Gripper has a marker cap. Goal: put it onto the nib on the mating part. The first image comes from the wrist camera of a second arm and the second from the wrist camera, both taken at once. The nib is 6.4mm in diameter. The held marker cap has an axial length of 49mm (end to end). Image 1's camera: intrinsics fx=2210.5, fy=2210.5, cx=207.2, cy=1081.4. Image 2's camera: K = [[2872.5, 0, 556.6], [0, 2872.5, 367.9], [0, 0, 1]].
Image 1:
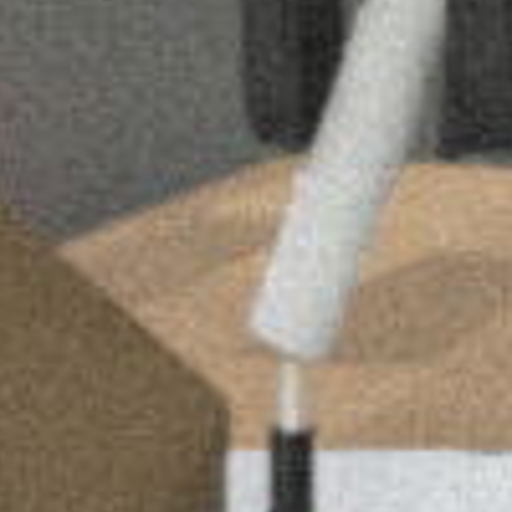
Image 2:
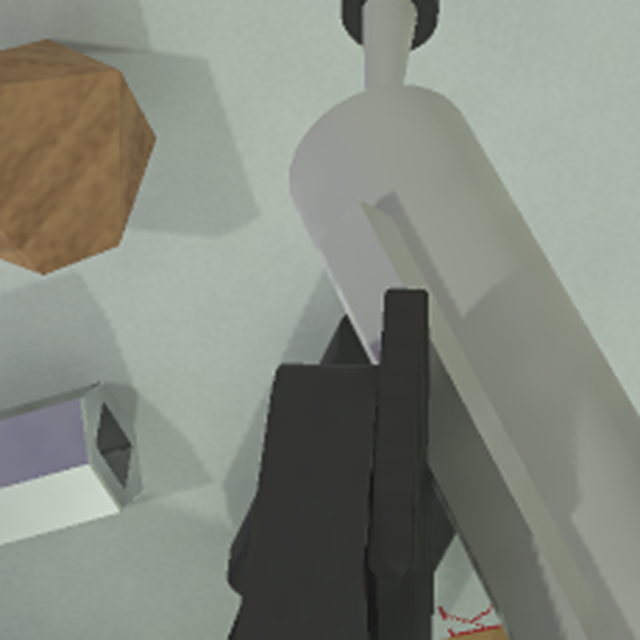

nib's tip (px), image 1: x=293, y=359
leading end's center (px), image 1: x=288, y=339
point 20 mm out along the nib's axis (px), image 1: x=295, y=192
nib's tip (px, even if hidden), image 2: x=382, y=103
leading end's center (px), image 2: x=379, y=161
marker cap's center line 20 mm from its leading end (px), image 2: x=502, y=388
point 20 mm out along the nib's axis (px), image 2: x=364, y=336
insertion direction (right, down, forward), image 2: [0.00, -0.66, 0.75]
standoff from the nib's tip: 2.8 mm
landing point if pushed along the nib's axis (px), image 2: x=381, y=130
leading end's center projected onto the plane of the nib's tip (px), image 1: x=288, y=362

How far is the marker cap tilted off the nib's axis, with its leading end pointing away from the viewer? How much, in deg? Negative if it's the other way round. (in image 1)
6.7

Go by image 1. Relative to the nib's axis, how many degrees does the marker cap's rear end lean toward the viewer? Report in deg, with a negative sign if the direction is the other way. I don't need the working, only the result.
6.7

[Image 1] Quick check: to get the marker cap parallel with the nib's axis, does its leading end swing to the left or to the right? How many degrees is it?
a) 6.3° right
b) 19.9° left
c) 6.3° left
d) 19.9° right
d

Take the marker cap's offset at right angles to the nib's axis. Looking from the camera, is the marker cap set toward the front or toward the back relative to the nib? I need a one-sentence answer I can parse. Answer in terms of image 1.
It is set toward the front.

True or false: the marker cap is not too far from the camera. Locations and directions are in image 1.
True

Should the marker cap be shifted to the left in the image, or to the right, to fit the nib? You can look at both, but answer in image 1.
It should be shifted to the right.

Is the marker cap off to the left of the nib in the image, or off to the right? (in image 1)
It's off to the left.

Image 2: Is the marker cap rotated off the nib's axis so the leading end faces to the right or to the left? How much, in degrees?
20.9° left
